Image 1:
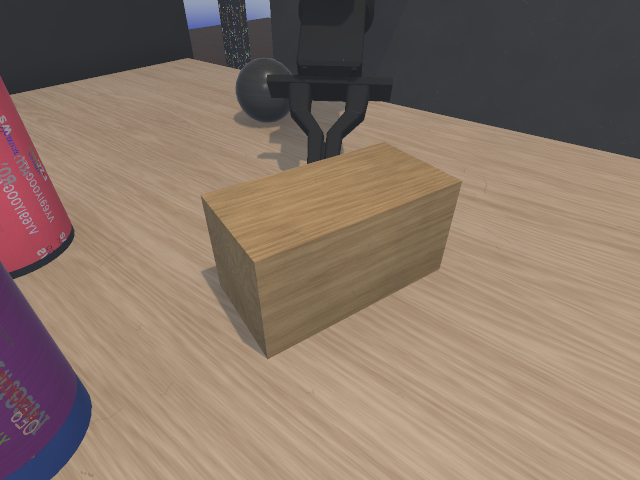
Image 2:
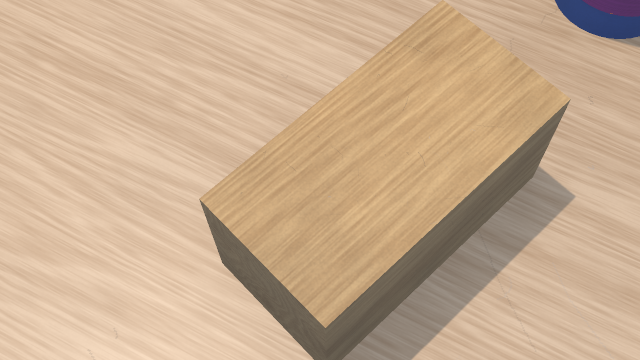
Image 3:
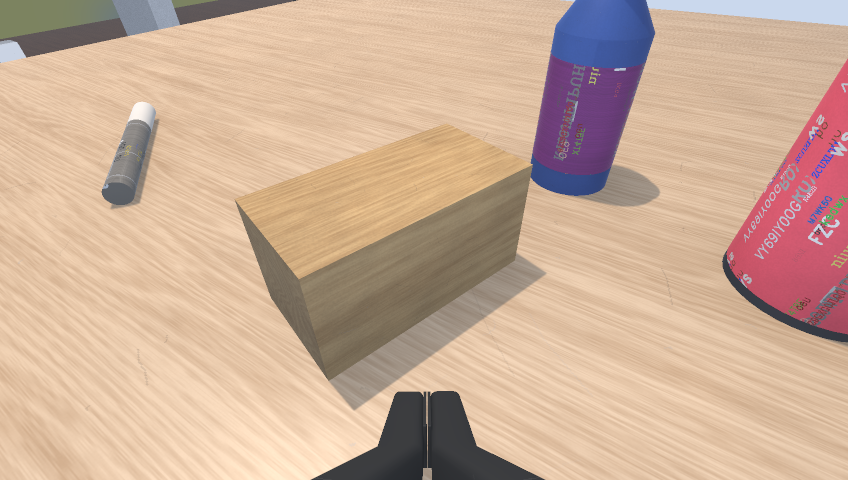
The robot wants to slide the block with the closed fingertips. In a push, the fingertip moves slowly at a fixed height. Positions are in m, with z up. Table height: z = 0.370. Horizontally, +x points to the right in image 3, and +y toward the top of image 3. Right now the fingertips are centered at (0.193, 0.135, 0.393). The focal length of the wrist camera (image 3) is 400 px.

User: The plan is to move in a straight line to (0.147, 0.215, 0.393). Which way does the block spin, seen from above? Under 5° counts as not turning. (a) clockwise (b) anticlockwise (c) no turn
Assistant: a

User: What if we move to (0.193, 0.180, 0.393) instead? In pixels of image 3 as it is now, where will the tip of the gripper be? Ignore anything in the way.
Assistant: (426, 298)

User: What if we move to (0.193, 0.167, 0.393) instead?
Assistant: (427, 325)

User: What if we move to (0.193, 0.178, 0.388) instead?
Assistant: (426, 309)
